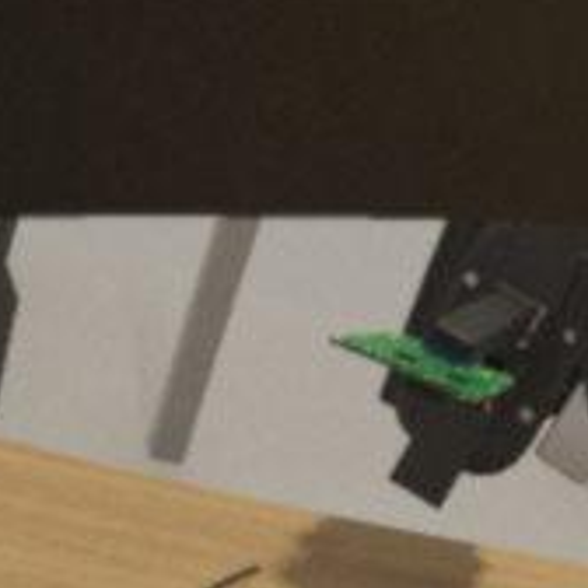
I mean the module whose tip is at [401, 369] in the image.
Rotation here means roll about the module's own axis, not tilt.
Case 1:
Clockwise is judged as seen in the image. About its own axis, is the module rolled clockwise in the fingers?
no
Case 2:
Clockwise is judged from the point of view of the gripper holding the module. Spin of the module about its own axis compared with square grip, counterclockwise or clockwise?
clockwise
